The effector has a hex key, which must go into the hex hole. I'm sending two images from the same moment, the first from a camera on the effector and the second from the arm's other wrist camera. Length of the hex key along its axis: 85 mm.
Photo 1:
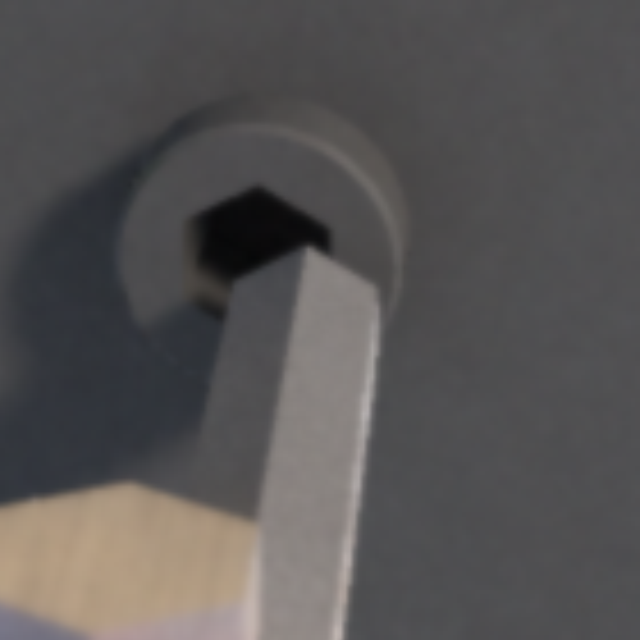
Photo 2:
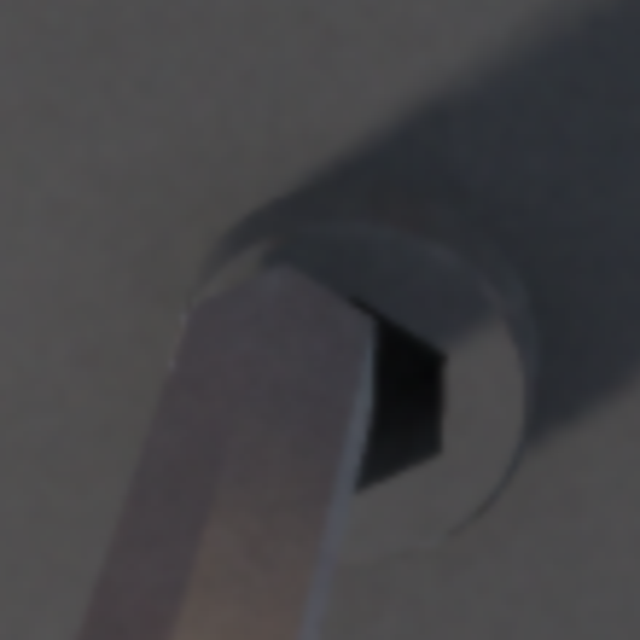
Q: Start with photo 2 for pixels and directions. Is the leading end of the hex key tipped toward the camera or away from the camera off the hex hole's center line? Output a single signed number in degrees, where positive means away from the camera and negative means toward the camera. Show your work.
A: If it were straight, the hex key would be seen about 23° from end-on
It's seen about 24° from end-on
Its back end leans 24 - 23 = 1° away from the camera, so its leading end points toward the camera
Final answer: -1
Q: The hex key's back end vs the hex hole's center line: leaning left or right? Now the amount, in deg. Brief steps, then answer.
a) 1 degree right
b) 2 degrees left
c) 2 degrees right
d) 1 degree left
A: Leading end at (282, 357)
20 mm back along its center line: (221, 571)
If it were straight, that would be at (240, 572)
The difference has a component of 18.5 px left
At about 27.66 px/mm, that's 18.5 / 27.66 = 0.7 mm
Its back end leans asin(0.7 / 20) = 2° that way, so its leading end points right
Final answer: b
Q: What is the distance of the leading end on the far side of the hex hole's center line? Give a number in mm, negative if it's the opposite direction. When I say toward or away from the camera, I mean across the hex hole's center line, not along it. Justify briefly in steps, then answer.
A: Photo 2: leading end at (282, 357), hex hole at (350, 399)
Photo 1: leading end at (306, 319), hex hole at (257, 264)
Let g be the gap along the axis, d the offset away from photo 2's camera, and s the offset to the right in photo 2
s ≈ -3.0 mm
In photo 2 it looks -1.2 mm out along the axis: 0.4 g + 0.92 d + 0.02 s = -1.2
In photo 1 it looks 1.9 mm out along the axis: 0.4 g - 0.91 d + 0.12 s = 1.9
Solving: g = 1.4 mm, d = -1.9 mm
Final answer: -1.9
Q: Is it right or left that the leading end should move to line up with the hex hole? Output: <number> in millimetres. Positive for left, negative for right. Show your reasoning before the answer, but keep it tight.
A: Leading end at (282, 357), hex hole at (350, 399)
Gap along the axis ≈ 1.4 mm
Pushed straight in, it lands at (285, 343)
Its miss has a component of 73.5 px left
Scale that way ≈ 24.57 px/mm
Offset = 73.5 / 24.57 = 3.0 mm
Final answer: -3.0
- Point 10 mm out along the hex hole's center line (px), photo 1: (233, 342)
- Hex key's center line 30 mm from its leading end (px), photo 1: (258, 592)
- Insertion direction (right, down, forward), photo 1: [0.07, -0.50, 0.86]
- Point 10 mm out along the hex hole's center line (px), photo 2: (334, 501)
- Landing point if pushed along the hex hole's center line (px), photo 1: (309, 308)
